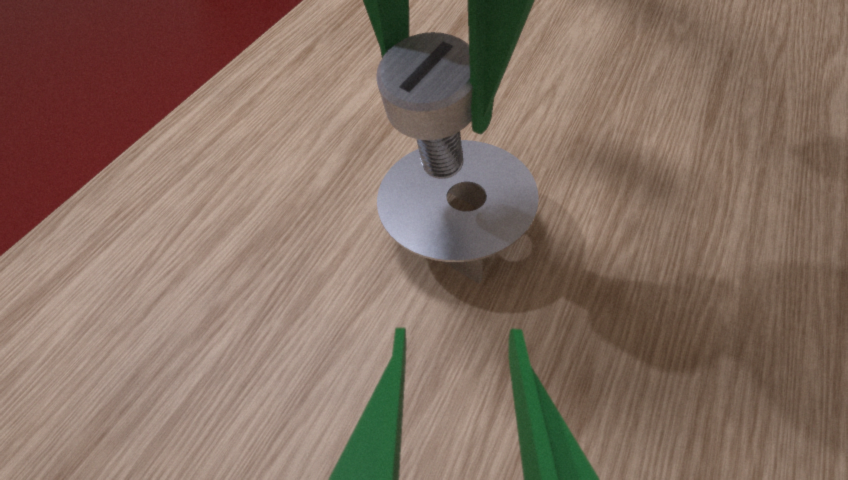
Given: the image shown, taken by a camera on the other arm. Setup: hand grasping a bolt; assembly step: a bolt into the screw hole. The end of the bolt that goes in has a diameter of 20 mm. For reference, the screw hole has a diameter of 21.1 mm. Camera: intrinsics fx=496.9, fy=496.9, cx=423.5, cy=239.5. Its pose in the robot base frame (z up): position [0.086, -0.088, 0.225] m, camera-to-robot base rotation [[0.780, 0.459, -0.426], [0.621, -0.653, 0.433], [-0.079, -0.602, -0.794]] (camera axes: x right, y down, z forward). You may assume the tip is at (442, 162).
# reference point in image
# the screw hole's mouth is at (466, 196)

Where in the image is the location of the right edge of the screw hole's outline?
(486, 195)
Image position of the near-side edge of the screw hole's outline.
(467, 211)
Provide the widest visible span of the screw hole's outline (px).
40 px
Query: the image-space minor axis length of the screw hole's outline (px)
30 px
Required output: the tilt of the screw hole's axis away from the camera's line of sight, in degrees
42°
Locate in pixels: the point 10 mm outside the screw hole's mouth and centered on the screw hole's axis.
(466, 182)
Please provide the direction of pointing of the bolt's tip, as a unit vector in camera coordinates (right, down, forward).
[0.13, 0.43, 0.89]
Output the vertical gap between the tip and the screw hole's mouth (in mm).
28.6 mm
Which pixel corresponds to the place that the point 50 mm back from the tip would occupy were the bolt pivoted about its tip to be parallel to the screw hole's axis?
(436, 70)
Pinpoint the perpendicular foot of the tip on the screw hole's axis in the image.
(465, 155)
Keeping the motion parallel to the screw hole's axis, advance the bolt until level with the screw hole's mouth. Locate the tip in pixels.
(445, 202)
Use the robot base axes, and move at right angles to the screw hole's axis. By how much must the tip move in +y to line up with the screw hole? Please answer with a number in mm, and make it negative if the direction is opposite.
+9.8
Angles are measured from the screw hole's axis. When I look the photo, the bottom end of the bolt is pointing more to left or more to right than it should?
right
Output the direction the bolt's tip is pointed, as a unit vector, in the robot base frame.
[-0.08, 0.19, -0.98]
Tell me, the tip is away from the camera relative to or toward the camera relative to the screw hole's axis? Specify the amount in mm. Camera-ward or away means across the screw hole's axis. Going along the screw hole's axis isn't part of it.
toward, 3.7 mm
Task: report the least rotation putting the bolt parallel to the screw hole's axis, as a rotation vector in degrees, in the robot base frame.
[-11, -5, 0]
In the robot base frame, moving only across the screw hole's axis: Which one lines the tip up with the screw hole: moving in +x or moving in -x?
+x
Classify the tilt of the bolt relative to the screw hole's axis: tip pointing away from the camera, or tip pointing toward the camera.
away
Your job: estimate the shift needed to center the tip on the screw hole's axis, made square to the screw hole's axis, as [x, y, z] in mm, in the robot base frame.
[6.4, 9.8, 0.0]
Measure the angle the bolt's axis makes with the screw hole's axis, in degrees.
12°
